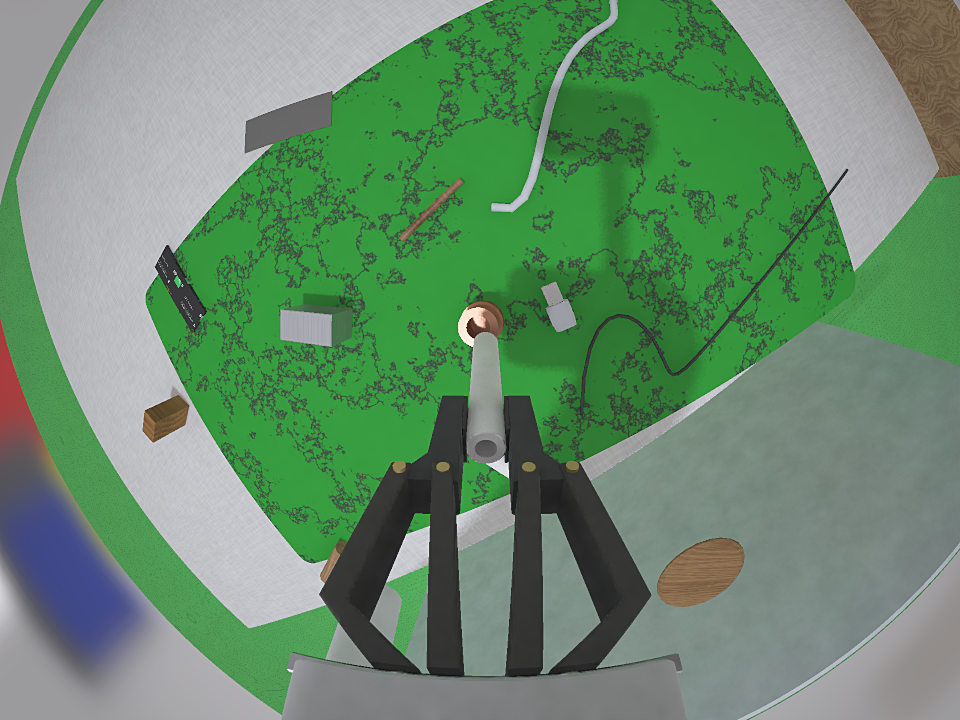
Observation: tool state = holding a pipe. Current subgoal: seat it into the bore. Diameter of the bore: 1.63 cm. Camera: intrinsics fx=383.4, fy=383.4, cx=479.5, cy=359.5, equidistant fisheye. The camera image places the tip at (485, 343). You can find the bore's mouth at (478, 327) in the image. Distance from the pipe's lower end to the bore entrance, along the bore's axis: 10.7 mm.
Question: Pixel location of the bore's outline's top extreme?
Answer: (478, 315)
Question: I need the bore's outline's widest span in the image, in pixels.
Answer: 24
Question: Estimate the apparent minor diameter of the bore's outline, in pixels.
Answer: 23
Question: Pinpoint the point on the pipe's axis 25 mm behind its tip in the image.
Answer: (485, 358)
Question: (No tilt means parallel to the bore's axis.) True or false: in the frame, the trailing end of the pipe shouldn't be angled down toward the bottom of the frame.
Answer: True
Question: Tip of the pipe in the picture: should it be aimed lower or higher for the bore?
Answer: lower
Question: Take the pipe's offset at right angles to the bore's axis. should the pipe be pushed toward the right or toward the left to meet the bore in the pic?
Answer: toward the left
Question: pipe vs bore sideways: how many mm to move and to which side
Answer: 6.1 mm, left
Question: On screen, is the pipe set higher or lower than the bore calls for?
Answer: lower
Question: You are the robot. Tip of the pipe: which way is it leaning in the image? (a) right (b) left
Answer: b
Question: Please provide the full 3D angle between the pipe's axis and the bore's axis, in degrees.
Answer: 12
